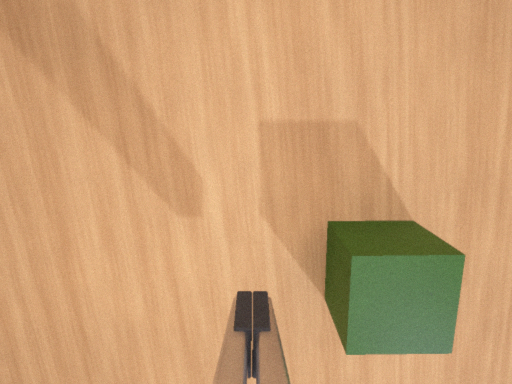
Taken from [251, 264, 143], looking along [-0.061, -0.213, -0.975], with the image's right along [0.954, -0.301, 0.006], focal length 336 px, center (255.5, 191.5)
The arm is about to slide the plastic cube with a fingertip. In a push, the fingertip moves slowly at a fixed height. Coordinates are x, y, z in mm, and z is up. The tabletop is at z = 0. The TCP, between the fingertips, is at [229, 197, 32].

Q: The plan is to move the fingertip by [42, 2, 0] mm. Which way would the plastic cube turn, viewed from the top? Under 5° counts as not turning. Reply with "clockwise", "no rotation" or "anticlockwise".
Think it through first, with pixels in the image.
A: The push goes from [252, 312] to [360, 275].
In the image, it goes mostly right.
The center of mass is at [383, 280]. Projected to the push's height, it's at [396, 297].
The push's line passes above the center of mass.
Pushing right, above the center of mass, turns it clockwise.
Answer: clockwise

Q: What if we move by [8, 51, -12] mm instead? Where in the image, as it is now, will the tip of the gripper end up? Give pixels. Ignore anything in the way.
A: [231, 169]
